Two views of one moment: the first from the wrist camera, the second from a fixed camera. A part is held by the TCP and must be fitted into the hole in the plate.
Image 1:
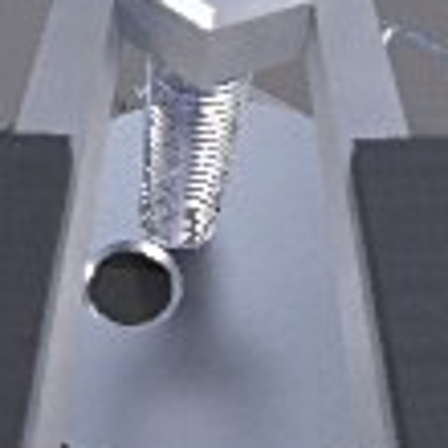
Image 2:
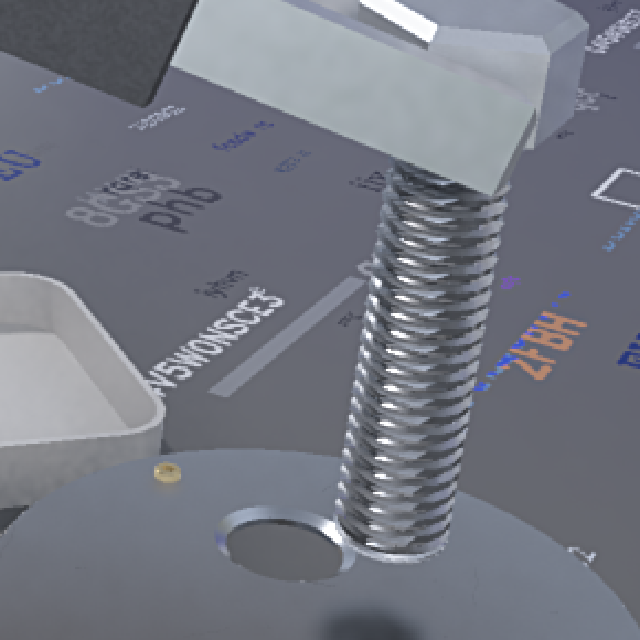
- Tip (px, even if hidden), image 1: [177, 214]
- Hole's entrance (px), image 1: [130, 285]
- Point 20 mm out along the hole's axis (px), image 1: [127, 248]
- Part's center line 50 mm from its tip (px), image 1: [196, 97]
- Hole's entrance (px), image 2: [285, 542]
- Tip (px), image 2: [389, 531]
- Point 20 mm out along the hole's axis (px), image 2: [300, 438]
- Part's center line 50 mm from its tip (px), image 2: [433, 264]
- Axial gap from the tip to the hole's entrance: 9 mm
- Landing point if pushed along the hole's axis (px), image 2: [381, 581]
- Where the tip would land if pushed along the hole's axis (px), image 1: [177, 232]
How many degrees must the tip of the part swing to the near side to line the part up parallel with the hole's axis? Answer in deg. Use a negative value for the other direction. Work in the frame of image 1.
0.8
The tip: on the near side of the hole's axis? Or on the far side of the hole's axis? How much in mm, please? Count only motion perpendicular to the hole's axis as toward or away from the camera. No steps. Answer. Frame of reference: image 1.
Far side, 14 mm
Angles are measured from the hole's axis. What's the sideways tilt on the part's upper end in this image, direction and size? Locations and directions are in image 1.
Right, 3.5°
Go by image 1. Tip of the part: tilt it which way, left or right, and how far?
3.5° to the right
